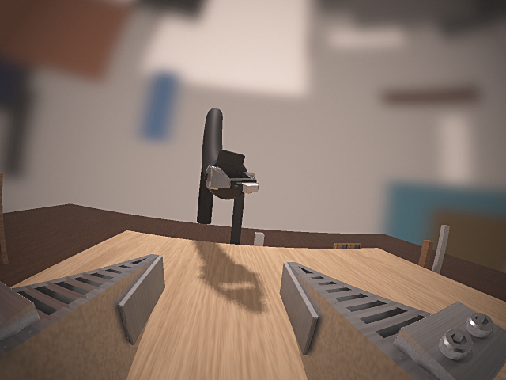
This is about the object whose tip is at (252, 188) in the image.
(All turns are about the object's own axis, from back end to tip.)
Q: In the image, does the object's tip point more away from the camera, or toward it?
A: toward
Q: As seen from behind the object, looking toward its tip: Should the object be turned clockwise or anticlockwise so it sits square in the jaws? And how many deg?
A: 9° anticlockwise
